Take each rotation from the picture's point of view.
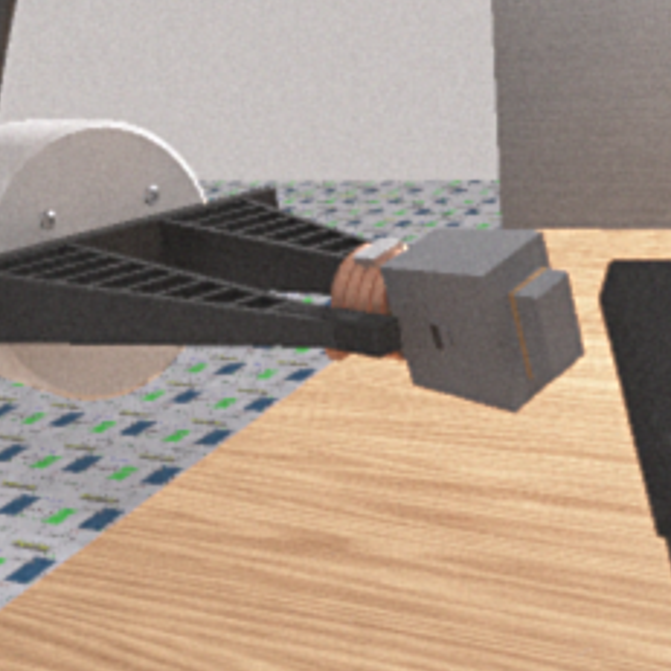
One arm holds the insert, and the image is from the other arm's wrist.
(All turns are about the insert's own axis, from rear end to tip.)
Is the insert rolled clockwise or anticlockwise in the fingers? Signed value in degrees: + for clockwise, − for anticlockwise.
-13
